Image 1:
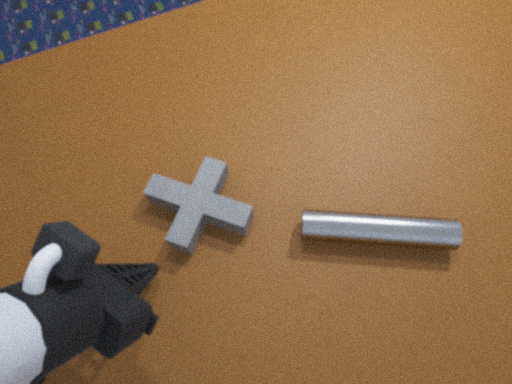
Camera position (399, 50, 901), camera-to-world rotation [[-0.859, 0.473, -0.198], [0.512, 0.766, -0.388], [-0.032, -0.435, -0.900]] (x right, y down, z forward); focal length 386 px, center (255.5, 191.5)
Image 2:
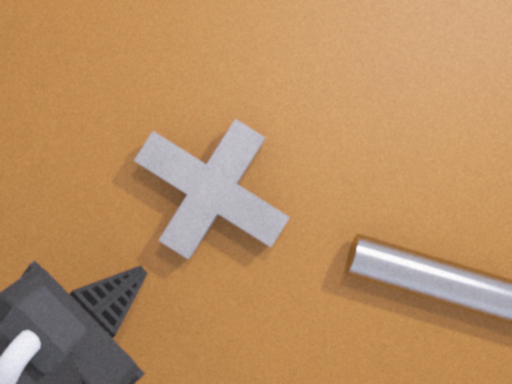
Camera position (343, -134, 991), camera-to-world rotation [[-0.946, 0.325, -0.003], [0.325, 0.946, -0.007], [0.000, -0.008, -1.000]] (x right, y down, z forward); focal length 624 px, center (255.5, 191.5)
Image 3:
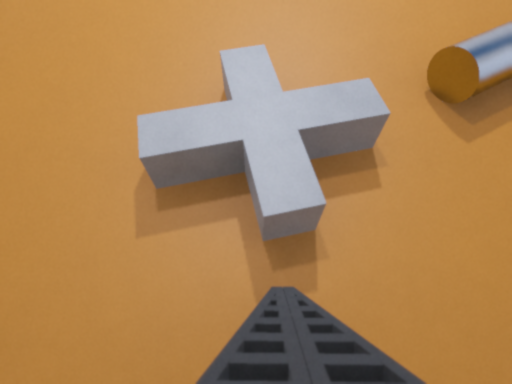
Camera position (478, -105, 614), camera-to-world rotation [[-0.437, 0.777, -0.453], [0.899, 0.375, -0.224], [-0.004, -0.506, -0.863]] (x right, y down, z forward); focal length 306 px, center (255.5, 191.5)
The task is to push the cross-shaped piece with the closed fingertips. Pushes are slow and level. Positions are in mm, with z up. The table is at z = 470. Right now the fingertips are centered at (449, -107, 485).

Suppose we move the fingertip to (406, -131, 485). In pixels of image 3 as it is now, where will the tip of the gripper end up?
(272, 191)

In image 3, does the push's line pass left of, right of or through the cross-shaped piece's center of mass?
Through it

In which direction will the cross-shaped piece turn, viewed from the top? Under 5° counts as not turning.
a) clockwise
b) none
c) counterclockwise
b

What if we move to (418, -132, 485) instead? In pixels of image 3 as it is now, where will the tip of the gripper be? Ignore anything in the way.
(261, 209)

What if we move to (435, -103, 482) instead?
(303, 270)
